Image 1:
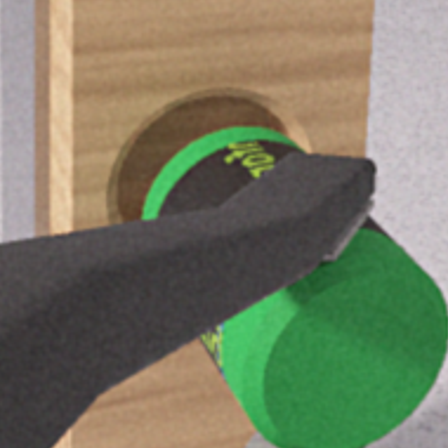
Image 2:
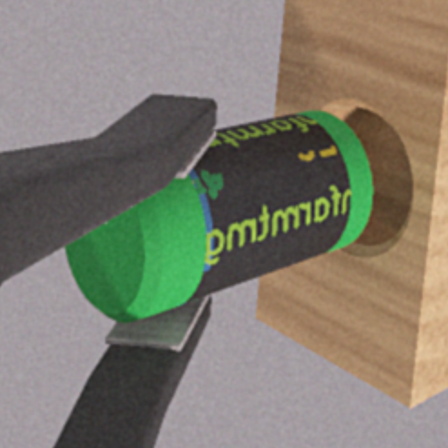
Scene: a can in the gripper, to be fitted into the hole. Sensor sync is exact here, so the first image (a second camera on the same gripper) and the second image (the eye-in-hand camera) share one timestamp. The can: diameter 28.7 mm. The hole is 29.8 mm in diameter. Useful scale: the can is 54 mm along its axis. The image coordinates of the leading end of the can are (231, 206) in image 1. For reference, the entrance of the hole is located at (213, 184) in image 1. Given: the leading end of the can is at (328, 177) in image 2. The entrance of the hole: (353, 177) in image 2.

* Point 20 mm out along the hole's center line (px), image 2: (284, 196)
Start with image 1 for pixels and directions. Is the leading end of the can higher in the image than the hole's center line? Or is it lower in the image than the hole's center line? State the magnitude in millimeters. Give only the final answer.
1.3 mm lower
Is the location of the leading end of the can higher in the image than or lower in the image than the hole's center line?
Lower
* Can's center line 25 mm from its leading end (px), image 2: (235, 203)
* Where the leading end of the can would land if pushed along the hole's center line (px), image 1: (218, 190)
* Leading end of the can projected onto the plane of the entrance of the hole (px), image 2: (351, 171)
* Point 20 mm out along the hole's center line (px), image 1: (251, 233)
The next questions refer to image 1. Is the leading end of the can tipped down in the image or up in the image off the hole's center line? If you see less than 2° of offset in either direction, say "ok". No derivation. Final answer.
ok
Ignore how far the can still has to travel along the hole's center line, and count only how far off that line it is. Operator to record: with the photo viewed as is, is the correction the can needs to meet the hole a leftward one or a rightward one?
Leftward
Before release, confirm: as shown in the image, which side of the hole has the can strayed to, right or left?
Right
